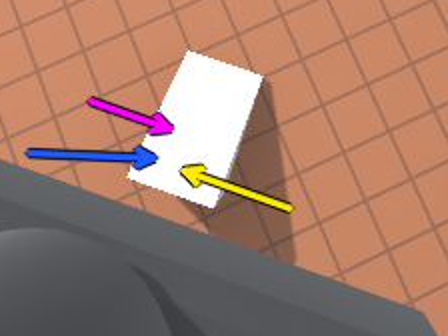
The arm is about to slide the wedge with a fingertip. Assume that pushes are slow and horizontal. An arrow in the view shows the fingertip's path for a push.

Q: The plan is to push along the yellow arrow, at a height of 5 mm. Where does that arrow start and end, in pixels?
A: From [289, 208] to [184, 170]

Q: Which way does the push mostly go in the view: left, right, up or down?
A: left

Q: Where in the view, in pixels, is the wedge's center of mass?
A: [196, 138]

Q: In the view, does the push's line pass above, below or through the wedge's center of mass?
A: Below it

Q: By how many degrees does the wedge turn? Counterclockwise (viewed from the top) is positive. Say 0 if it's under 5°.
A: -36
